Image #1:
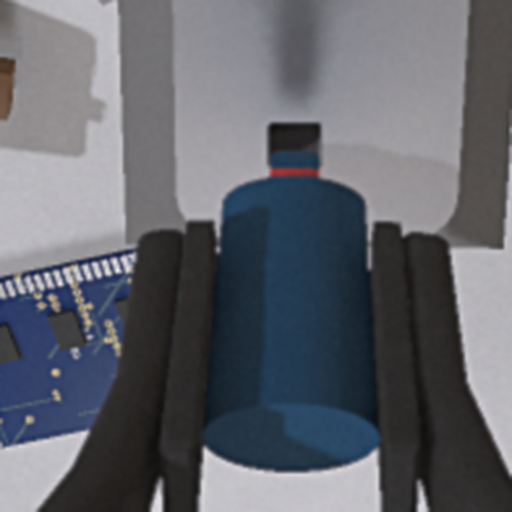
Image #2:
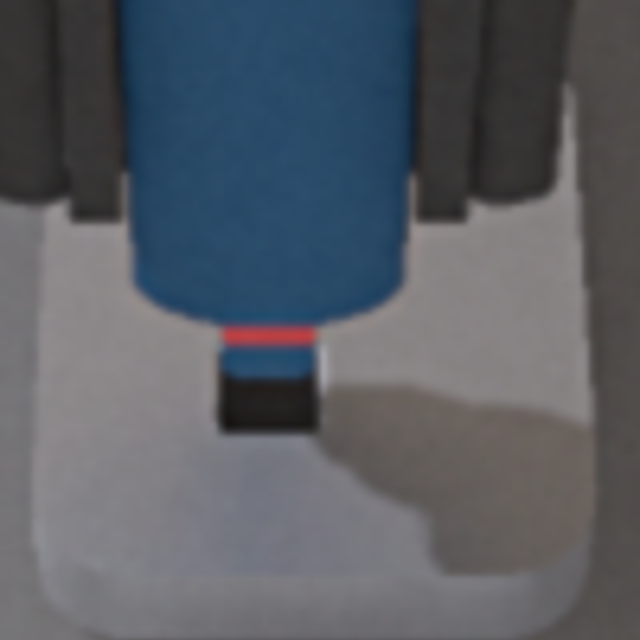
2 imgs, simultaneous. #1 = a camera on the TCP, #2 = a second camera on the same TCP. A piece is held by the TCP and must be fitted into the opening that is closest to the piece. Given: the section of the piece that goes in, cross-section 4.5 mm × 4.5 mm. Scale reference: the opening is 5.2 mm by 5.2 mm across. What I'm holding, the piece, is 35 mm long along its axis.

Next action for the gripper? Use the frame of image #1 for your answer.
It's lined up and straight, so push it straight in.

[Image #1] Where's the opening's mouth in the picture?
(295, 145)

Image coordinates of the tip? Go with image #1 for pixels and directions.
(294, 163)

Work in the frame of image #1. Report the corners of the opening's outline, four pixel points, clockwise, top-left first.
(268, 122), (322, 122), (321, 168), (267, 168)

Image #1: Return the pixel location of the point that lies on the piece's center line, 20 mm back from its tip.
(292, 305)

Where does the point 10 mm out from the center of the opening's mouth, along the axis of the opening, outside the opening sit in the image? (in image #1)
(294, 209)

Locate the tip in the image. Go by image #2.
(268, 354)

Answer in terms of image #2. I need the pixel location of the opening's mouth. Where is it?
(268, 388)

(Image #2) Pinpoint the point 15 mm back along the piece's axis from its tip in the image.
(268, 163)

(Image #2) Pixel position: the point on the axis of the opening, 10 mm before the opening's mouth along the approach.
(268, 267)

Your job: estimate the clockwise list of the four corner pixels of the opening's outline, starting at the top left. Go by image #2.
(216, 345), (321, 345), (322, 432), (215, 432)

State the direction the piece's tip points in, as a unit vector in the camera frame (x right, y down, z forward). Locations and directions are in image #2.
[0.00, 0.64, 0.76]

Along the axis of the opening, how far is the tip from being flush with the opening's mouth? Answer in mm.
2.9 mm

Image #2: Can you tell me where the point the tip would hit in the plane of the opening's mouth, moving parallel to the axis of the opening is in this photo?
(268, 388)

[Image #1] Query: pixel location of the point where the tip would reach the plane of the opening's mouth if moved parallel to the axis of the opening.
(295, 145)

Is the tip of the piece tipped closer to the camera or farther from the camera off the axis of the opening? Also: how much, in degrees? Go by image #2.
0°

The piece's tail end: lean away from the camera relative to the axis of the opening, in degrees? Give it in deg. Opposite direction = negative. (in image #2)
0
